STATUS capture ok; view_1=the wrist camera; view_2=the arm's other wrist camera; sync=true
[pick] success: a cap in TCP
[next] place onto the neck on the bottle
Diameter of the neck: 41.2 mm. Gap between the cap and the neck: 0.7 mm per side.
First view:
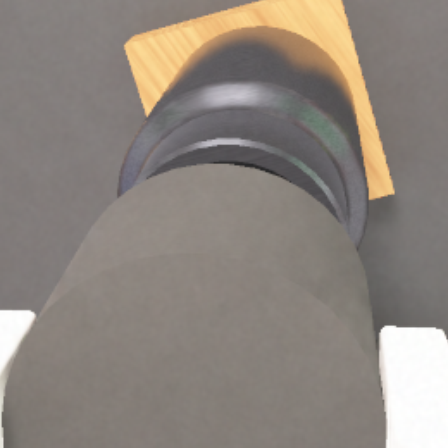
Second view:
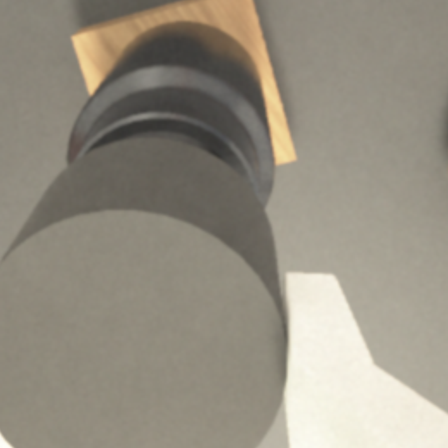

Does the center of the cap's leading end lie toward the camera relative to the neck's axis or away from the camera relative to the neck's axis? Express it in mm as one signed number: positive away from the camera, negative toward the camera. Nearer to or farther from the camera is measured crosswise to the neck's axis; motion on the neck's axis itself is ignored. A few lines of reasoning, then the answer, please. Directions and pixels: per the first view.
The first view: leading end at (219, 306), neck at (231, 254)
The second view: leading end at (151, 256), neck at (161, 209)
Let g be the gap along the axis, d the offset away from the first view's camera, and s the offset to the right in the first view
s ≈ -0.1 mm
In the first view it looks 7.8 mm out along the axis: 0.42 g + 0.91 d = 7.8
In the second view it looks 8.6 mm out along the axis: 0.41 g - 0.91 d = 8.6
Solving: g = 19.8 mm, d = -0.5 mm
=> -0.5
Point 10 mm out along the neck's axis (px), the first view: (225, 280)
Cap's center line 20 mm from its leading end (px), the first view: (204, 380)
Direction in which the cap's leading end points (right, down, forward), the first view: [0.04, -0.19, 0.98]
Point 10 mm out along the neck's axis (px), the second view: (156, 230)
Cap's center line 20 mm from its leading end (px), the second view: (137, 316)
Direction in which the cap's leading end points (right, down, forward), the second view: [0.05, -0.18, 0.98]
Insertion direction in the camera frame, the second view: [0.04, -0.18, 0.98]
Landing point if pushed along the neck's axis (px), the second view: (160, 211)
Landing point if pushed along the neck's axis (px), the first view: (231, 252)
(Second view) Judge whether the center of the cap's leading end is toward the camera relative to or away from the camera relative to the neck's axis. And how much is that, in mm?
0.5 mm away
